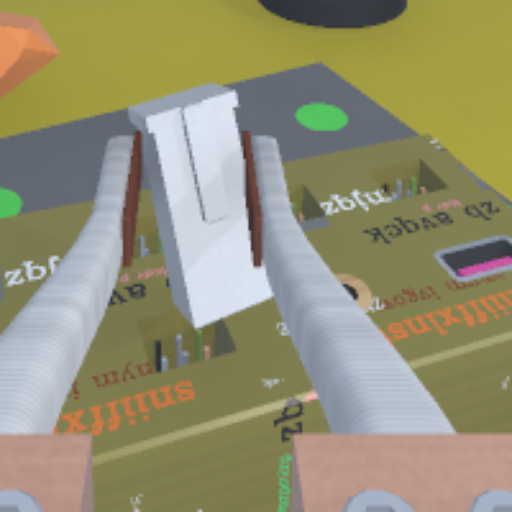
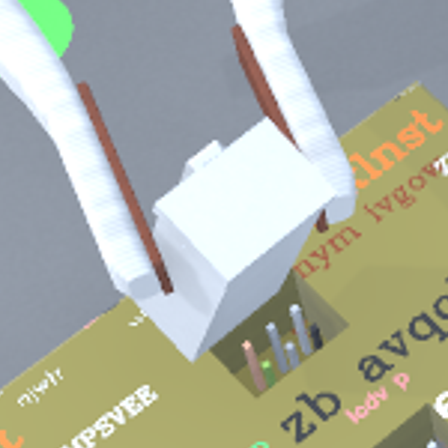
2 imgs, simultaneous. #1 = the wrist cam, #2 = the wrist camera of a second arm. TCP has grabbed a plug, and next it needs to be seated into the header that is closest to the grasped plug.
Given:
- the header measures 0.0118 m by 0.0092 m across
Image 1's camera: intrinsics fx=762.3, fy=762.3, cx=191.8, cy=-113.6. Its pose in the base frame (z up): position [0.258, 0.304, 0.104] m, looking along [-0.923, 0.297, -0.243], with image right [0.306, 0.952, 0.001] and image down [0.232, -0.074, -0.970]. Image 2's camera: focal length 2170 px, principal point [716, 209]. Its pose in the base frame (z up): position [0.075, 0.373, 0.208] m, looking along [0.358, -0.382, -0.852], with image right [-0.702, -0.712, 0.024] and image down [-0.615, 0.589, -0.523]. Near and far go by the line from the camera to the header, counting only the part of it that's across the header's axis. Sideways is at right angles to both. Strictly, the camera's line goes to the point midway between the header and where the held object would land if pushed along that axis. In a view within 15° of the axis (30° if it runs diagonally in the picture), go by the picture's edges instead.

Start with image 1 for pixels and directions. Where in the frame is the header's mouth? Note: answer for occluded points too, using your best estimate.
[185, 335]
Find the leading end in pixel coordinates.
[222, 301]
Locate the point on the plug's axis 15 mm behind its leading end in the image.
[199, 188]
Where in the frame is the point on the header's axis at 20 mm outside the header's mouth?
[185, 208]
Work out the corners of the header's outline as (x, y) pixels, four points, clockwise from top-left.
[135, 320], [214, 300], [237, 350], [152, 374]
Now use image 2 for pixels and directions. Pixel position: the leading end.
[205, 295]
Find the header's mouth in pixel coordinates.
[274, 331]
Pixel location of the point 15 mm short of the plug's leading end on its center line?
[227, 243]
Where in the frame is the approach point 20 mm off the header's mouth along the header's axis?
[241, 227]
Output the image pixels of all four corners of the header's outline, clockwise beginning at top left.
[197, 338], [291, 267], [350, 325], [256, 399]
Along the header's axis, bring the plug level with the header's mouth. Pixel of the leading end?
[218, 332]
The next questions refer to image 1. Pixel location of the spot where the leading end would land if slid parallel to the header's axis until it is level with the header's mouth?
[222, 349]
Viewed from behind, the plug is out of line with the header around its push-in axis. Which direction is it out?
Counterclockwise
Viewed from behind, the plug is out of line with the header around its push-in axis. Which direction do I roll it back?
Clockwise
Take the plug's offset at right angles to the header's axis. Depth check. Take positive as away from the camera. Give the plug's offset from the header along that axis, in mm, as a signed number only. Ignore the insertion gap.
-2.2
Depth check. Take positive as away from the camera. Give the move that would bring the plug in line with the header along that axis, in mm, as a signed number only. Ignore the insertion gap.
+2.2
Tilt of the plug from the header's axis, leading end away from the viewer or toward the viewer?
Toward
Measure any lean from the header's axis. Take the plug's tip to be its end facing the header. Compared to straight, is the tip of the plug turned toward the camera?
Yes
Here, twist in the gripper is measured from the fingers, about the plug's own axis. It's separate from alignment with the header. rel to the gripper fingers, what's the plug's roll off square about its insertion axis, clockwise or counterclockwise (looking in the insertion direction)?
counterclockwise
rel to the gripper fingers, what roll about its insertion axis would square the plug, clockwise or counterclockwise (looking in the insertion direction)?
clockwise
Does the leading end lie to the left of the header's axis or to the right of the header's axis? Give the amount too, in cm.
0.50 cm right
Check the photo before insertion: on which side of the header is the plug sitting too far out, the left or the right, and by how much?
The right, 5.0 mm
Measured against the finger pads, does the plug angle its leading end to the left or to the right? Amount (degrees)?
12° right
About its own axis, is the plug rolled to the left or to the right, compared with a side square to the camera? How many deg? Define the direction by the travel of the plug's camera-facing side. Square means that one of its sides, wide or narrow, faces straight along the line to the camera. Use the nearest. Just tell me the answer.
17° right
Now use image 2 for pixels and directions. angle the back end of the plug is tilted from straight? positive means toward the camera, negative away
+16°
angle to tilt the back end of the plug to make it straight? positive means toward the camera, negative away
-16°
